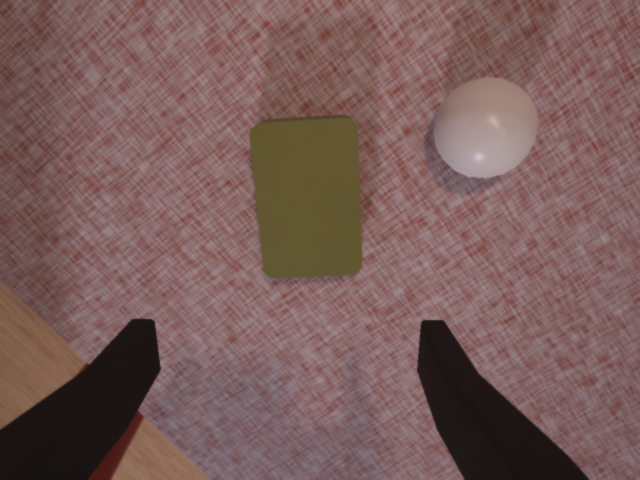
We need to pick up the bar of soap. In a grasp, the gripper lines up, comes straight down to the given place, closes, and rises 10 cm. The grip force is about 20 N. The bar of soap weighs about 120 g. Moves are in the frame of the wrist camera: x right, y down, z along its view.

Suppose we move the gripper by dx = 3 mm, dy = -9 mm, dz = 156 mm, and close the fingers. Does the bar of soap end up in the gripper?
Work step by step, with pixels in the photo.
Open fingertips: [247, 276] and [372, 276]
Their height above the table: 12 mm
Way in: clear.
The fingers overlap it by 15 mm from their tips.
They meet a corner or a slope.
That's too steep for friction to hold.
Answer: No
